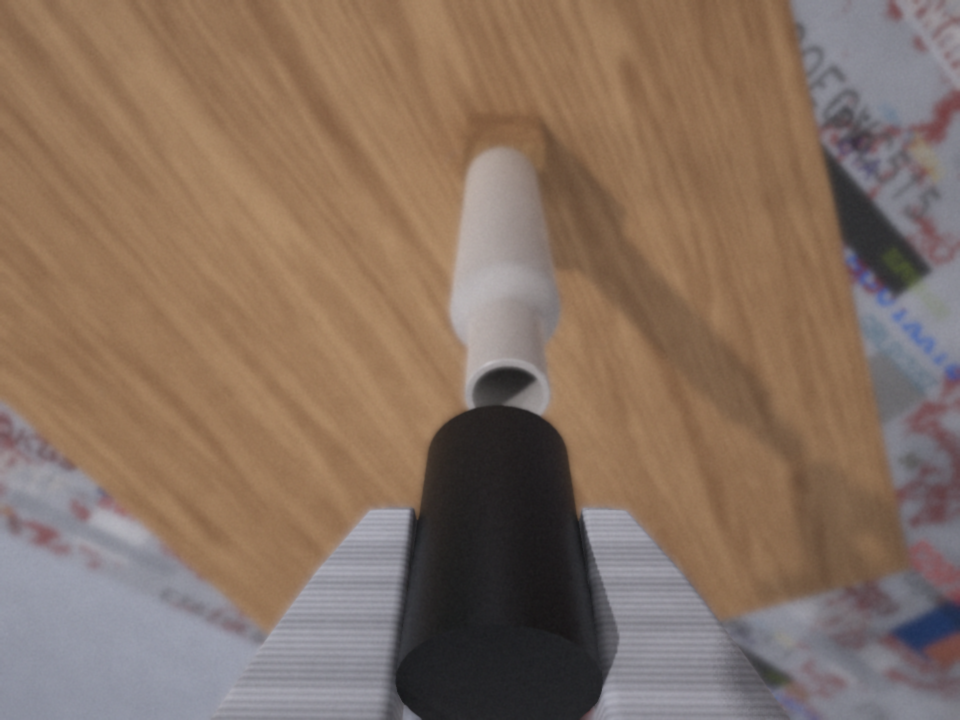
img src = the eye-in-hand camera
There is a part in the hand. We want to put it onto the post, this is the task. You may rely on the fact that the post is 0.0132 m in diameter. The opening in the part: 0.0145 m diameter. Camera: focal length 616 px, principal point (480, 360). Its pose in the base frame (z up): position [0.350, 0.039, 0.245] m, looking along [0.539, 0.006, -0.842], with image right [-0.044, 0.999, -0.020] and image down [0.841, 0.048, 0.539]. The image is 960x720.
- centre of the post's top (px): (507, 396)
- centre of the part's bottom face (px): (497, 460)
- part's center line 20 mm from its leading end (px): (498, 591)
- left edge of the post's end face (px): (464, 396)
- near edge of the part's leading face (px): (496, 403)
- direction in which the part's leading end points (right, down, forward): [0.02, -0.54, 0.84]
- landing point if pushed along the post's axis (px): (497, 392)
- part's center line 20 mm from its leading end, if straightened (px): (498, 591)

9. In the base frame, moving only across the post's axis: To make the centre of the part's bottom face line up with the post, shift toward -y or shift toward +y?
+y

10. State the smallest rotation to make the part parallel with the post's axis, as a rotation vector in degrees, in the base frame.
[0, 0, 0]

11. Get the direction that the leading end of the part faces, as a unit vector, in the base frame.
[0.00, 0.00, -1.00]

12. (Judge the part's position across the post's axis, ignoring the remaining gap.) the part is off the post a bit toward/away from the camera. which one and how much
toward, 0.6 mm

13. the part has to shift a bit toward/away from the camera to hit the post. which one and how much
away, 0.6 mm
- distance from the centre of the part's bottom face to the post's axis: 1.7 mm
